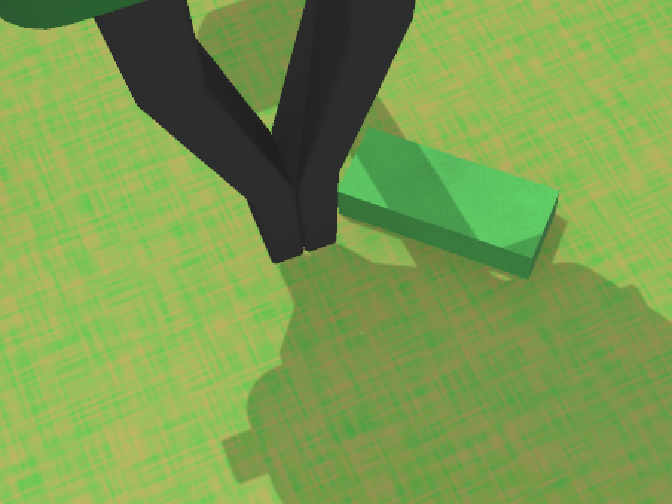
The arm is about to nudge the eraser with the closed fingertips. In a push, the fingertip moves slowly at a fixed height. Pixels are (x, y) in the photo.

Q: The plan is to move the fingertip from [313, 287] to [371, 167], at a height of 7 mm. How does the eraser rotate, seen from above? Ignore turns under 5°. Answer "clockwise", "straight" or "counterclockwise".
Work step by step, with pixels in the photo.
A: In the photo, it goes mostly up.
The center of mass is at [447, 202].
The push's line passes left of the center of mass.
Pushing up, left of the center of mass, turns it clockwise.
Answer: clockwise
